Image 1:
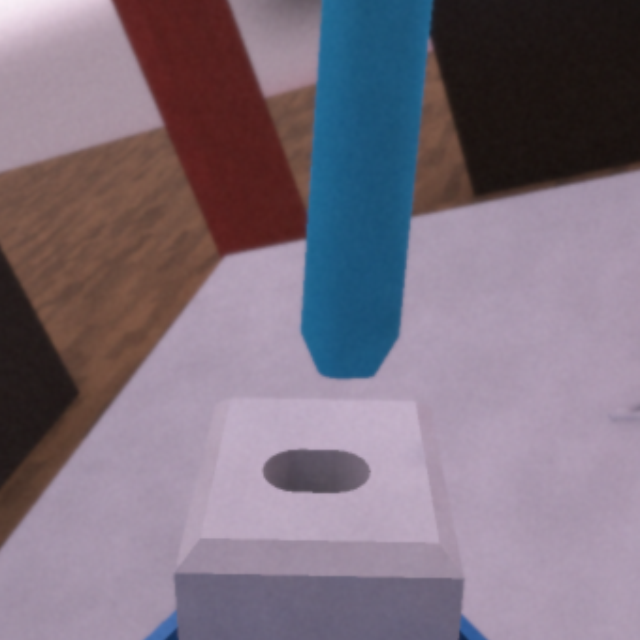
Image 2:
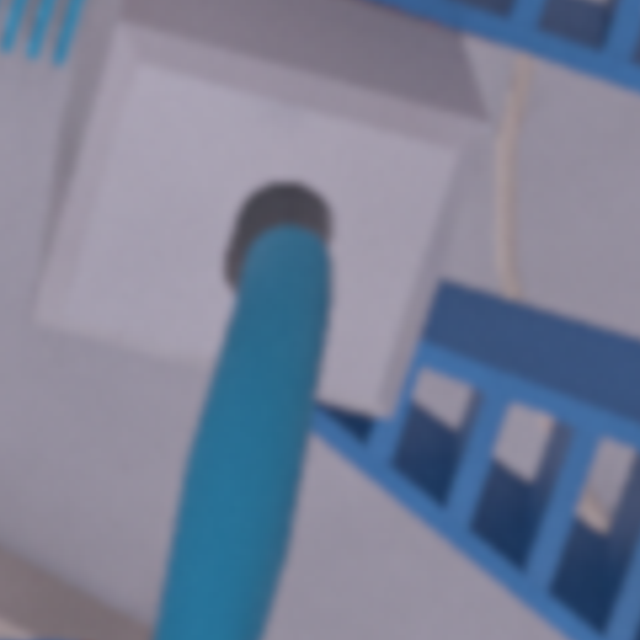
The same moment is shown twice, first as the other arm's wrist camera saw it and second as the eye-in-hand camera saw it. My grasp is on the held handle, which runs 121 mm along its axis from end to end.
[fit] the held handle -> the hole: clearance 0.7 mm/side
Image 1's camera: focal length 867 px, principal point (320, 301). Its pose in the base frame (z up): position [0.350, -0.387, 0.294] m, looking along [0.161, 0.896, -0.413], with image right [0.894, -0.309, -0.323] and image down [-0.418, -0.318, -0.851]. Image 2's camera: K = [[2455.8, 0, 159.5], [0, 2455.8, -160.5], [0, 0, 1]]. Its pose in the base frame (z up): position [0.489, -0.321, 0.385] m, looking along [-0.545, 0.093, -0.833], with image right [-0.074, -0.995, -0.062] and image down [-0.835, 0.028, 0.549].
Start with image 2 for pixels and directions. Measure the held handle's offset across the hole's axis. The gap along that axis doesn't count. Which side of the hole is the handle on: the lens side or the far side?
the lens side
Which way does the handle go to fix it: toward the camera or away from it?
Away from the camera, 2.7 mm.
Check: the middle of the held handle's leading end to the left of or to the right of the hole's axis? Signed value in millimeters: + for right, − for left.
0.9
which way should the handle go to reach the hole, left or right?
left
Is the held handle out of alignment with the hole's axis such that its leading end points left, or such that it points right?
Right
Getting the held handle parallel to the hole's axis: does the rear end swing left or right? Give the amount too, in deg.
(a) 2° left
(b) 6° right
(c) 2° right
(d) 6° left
b
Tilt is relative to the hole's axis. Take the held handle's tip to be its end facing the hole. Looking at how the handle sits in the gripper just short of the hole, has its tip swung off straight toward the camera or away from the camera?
Its tip has swung 6° away from the camera.
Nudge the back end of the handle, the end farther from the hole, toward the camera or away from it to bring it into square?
Away from it
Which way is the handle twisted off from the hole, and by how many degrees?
Counterclockwise, 14°
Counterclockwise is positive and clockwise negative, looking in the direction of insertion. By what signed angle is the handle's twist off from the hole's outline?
+14°
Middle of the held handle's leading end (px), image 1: (346, 371)
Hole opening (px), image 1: (316, 470)
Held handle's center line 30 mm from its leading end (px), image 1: (372, 54)
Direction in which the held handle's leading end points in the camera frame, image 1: [-0.07, 0.96, 0.27]
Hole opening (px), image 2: (278, 246)
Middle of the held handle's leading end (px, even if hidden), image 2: (292, 273)
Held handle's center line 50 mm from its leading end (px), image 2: (220, 576)
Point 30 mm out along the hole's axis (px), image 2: (292, 427)
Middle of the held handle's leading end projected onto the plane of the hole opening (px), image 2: (287, 213)
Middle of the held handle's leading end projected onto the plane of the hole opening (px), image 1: (344, 470)
